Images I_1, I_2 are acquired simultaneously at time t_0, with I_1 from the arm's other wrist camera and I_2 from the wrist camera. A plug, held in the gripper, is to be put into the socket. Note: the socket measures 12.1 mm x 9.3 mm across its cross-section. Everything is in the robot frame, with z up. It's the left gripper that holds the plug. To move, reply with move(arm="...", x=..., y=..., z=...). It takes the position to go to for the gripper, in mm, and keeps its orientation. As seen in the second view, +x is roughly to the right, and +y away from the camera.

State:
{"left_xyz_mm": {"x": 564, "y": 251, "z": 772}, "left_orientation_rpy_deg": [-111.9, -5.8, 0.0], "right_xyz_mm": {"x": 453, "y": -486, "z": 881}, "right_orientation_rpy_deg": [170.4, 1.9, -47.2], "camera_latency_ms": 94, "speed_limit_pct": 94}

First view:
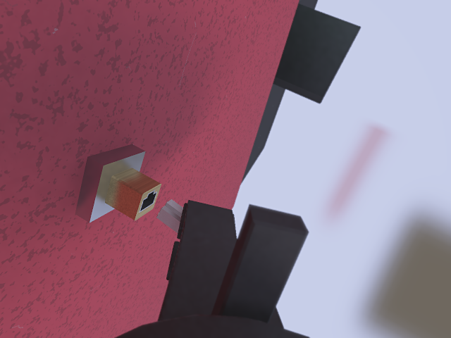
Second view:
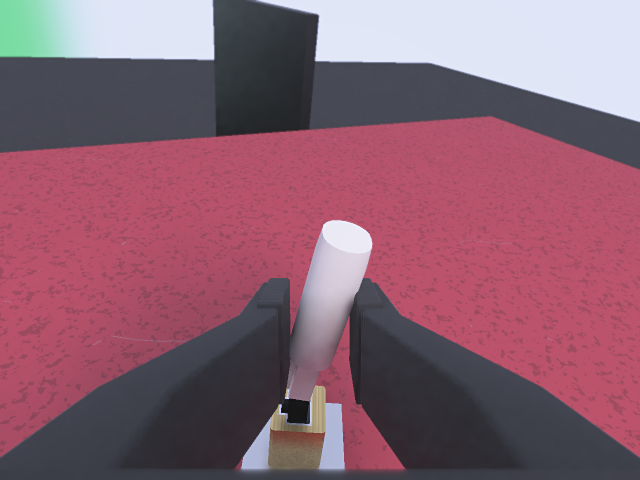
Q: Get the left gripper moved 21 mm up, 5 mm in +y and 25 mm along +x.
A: move(arm="left", x=589, y=256, z=793)
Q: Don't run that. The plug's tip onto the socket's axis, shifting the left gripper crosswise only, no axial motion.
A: move(arm="left", x=565, y=250, z=772)
